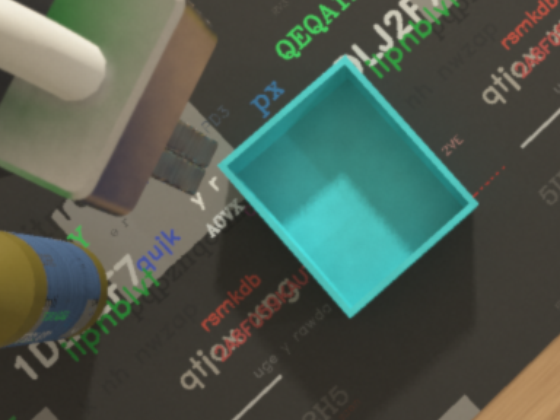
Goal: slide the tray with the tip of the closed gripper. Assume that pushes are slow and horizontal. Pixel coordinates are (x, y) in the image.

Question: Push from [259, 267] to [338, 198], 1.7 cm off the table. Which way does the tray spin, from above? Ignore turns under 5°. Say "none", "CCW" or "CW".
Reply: none
